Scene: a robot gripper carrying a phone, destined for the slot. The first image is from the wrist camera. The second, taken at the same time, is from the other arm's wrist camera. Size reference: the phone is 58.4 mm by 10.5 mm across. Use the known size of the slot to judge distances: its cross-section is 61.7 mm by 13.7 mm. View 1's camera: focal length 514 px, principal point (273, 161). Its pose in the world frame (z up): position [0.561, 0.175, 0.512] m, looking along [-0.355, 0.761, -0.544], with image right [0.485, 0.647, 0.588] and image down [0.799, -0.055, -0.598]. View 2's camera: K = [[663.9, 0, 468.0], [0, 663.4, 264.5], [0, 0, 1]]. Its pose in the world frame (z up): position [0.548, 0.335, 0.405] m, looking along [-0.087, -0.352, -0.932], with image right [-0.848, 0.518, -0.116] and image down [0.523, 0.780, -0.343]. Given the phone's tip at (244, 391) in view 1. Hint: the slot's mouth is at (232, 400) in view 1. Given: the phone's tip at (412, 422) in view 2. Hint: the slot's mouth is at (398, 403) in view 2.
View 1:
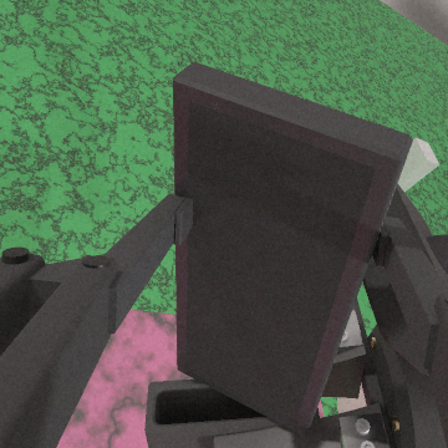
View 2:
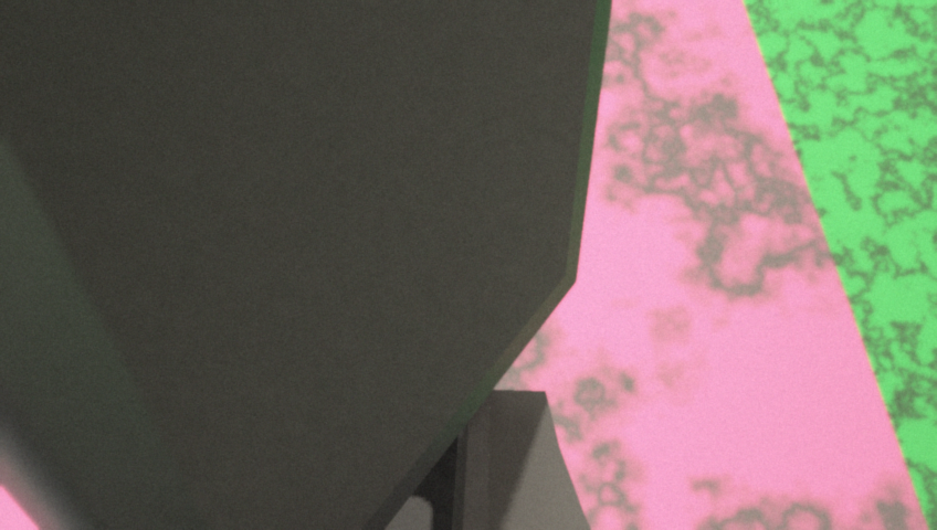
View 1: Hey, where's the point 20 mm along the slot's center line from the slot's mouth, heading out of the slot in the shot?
(233, 376)
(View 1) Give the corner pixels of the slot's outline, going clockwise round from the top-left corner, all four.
(156, 389), (305, 379), (310, 412), (153, 424)
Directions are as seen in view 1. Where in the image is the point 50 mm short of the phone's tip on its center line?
(255, 321)
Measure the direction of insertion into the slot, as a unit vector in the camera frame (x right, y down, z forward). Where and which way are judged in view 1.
[-0.06, 0.77, 0.64]
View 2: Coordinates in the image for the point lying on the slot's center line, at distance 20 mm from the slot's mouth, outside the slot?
(383, 262)
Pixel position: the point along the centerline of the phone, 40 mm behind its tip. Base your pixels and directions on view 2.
(372, 50)
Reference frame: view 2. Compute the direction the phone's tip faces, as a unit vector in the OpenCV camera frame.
[0.01, 0.76, 0.65]
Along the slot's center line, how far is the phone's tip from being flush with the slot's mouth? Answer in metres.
0.0026 m
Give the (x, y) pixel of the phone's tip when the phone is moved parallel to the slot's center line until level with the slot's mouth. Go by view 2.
(413, 438)
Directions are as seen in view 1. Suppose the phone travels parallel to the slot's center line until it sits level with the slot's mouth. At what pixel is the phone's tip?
(244, 394)
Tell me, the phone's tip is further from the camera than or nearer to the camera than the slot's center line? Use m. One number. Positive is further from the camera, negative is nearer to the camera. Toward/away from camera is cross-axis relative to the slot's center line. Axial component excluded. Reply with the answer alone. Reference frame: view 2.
-0.0050
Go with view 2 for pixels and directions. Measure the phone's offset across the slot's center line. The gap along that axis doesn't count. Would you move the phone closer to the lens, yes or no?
No
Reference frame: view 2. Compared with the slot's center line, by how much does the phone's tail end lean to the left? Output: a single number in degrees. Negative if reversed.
0.7
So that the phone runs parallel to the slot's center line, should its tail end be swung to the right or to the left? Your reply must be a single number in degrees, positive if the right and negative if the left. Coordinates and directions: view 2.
0.7
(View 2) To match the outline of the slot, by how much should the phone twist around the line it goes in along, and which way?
Anticlockwise, 30.3°.
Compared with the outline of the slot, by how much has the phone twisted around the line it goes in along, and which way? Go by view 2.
Clockwise, 30.3°.
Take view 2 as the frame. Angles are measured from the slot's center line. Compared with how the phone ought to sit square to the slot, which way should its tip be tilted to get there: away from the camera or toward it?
Toward it
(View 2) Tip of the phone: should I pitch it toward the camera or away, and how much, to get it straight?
Toward, 2.8°
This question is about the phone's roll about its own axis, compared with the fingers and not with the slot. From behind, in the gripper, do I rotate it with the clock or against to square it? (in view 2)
against
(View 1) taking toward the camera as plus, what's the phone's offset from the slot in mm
-2.6 mm
